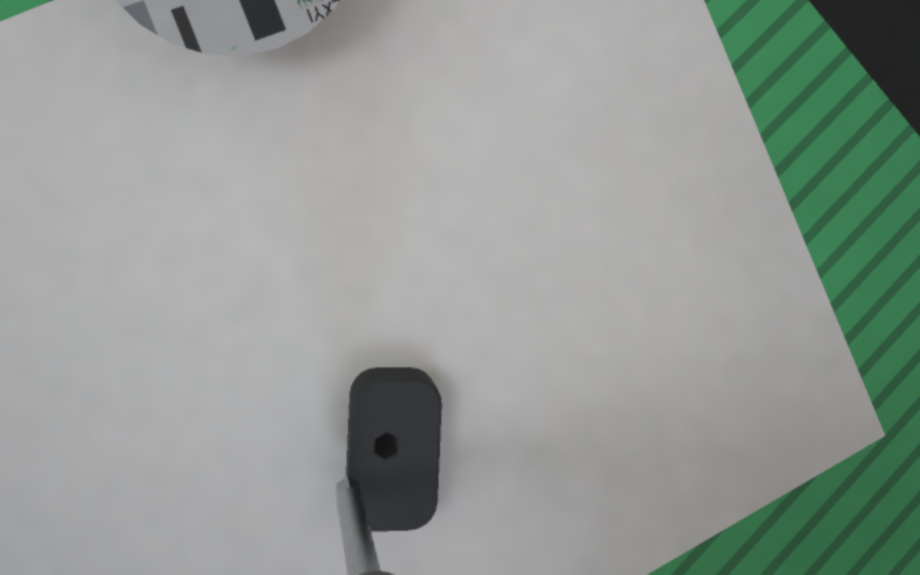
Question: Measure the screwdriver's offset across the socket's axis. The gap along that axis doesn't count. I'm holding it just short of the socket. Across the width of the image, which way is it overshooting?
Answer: To the left.

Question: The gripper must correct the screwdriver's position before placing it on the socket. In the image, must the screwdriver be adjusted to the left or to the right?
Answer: To the right

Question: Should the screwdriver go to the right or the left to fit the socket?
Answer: It should go to the right.

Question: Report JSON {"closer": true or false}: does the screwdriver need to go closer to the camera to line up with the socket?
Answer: {"closer": true}

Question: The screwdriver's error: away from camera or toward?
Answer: Away from the camera.

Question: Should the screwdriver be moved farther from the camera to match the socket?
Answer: No

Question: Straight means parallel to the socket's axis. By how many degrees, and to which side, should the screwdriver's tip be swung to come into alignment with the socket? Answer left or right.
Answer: 2 degrees, right

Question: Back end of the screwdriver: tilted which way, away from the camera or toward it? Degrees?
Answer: Toward the camera, 4°

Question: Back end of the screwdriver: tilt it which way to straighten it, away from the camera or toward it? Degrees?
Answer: Away from the camera, 4°

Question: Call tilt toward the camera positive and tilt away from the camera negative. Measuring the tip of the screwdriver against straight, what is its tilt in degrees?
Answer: -4°
